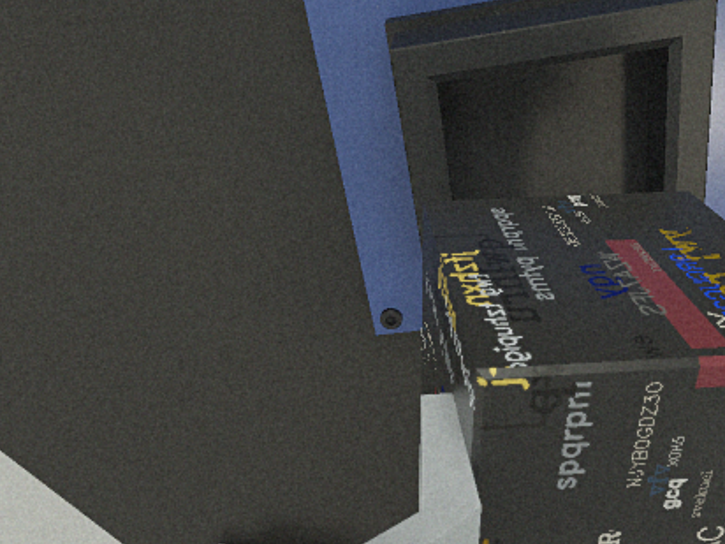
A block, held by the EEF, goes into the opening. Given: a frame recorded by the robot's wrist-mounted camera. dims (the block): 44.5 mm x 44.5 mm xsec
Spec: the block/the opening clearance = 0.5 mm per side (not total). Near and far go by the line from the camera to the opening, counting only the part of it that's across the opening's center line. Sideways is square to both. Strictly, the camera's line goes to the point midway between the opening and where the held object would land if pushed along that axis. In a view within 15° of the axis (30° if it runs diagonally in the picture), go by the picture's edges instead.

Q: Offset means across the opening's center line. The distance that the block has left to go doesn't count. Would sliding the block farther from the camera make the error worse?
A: Yes

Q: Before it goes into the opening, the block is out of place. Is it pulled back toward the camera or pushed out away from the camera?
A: Pushed out

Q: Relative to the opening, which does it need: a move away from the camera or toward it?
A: toward

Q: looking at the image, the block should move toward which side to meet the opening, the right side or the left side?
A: the right side

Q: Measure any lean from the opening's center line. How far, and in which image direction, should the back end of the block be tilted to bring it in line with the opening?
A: 8° to the left

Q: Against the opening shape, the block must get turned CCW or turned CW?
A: CCW
